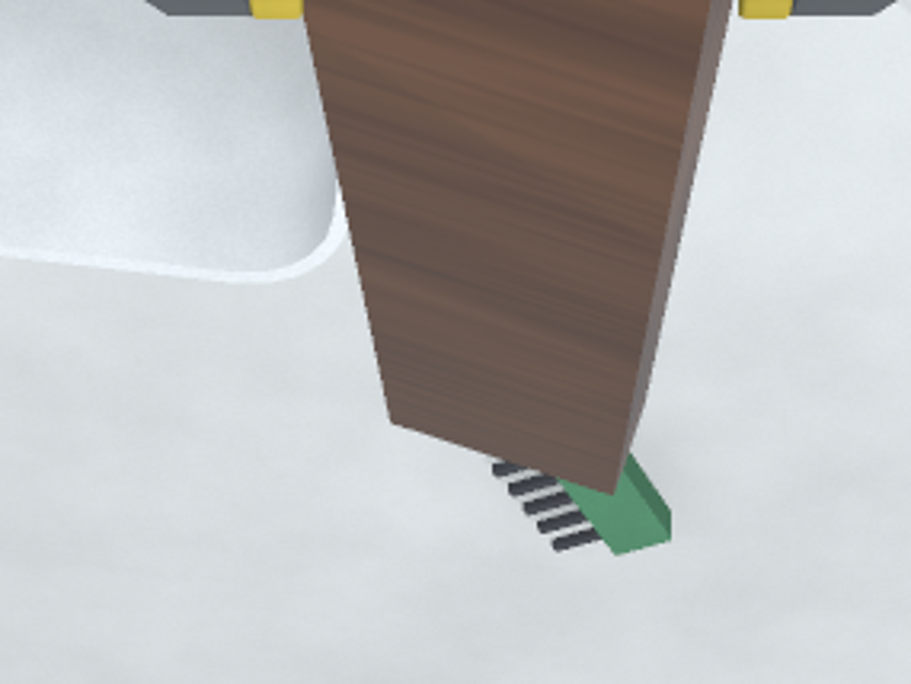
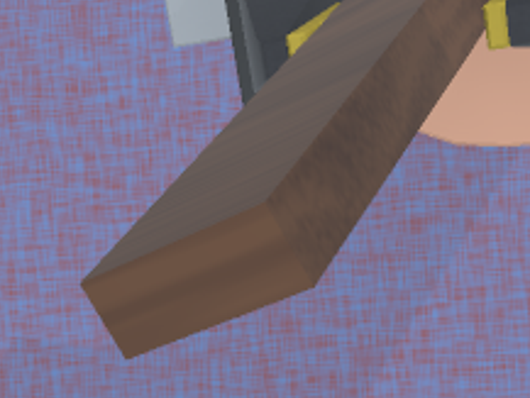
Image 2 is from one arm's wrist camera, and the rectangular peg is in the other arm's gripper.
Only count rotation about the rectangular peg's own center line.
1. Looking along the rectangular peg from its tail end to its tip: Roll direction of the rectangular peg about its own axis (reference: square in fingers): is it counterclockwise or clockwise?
clockwise
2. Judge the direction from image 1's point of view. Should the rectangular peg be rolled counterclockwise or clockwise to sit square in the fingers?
counterclockwise
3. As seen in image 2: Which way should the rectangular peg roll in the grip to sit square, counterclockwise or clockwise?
clockwise
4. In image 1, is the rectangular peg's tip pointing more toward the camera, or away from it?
away
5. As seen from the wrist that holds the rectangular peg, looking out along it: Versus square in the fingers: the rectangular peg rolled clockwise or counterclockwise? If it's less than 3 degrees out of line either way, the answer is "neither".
clockwise
